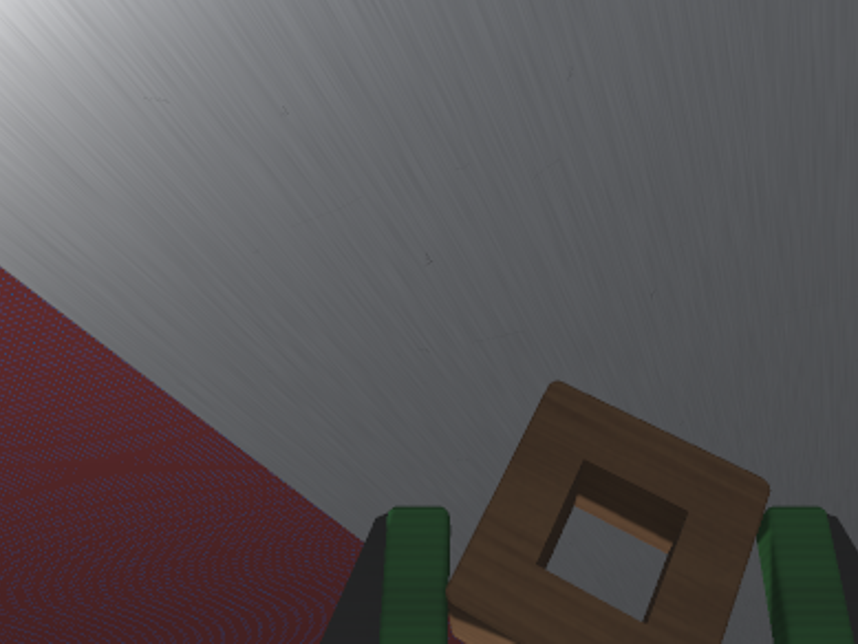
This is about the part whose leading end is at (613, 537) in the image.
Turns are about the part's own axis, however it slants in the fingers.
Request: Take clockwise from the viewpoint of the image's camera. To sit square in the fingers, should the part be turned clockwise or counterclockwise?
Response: Counterclockwise
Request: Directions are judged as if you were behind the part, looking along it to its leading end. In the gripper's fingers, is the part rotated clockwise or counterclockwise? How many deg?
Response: 27.3° counterclockwise
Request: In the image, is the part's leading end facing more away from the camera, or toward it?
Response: Toward
